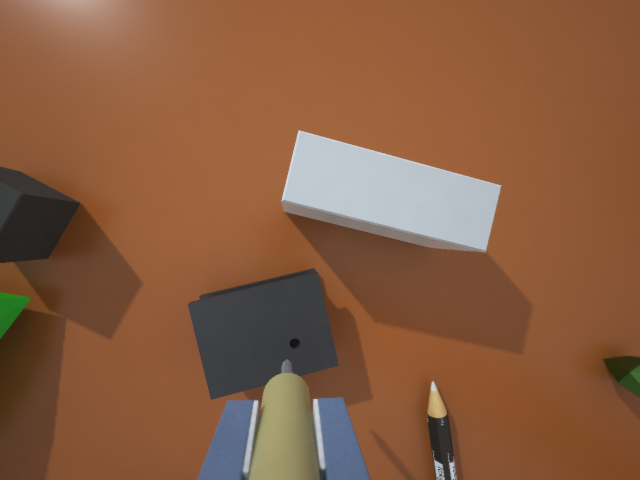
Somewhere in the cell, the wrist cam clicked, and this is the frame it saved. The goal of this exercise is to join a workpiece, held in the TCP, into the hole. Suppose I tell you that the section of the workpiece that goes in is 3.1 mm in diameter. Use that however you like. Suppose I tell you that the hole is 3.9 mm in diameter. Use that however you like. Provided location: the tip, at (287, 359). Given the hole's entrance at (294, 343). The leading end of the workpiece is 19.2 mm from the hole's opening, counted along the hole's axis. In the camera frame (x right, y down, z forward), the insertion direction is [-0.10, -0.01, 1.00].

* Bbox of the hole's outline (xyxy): [289, 338, 300, 348]
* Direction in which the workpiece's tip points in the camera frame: [-0.10, -0.01, 1.00]
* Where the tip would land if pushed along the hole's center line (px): (287, 340)
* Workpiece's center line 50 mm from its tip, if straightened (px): (284, 474)
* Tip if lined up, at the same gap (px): (295, 363)
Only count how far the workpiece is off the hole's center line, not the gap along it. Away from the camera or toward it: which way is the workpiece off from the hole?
toward
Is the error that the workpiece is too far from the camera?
No
